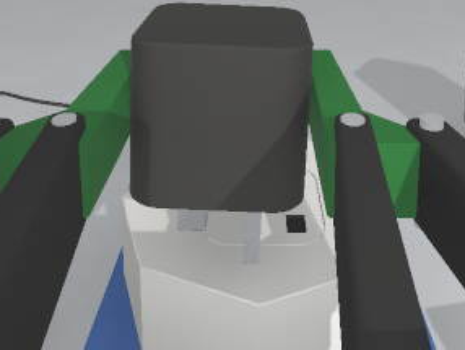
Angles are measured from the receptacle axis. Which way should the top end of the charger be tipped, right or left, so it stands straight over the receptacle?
It should be tipped left.

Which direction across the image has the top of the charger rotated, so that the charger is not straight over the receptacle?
Right

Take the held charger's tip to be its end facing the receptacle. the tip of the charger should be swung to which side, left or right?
right

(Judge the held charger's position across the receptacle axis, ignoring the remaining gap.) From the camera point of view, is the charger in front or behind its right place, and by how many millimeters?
In front, 16.4 mm

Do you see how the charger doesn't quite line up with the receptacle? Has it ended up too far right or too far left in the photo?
It's ended up too far left.

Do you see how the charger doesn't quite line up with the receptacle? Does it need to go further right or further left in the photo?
It needs to go further right.
